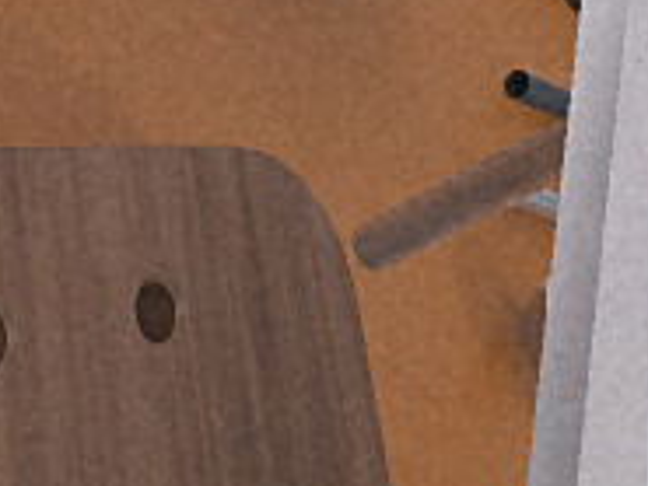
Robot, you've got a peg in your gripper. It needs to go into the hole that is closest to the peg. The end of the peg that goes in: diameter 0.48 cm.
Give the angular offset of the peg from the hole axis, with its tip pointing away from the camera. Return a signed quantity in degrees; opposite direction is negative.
9
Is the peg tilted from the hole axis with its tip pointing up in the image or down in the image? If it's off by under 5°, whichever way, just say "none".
down
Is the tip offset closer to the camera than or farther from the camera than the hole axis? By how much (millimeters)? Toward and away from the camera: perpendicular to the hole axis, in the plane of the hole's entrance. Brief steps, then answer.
Tip at (371,247), hole at (160,310)
Gap along the axis ≈ 28.0 mm
Pushed straight in, it lands at (125,327)
Its miss has a component of 38.1 px closer to the camera
Scale that way ≈ 6.99 px/mm
Offset = 38.1 / 6.99 = 5.5 mm
So: closer, 5.5 mm
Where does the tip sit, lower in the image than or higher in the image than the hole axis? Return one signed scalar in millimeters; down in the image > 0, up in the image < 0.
0.6
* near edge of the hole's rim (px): (140,316)
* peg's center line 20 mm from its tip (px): (533,164)
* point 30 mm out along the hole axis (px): (415,226)
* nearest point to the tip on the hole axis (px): (398,232)
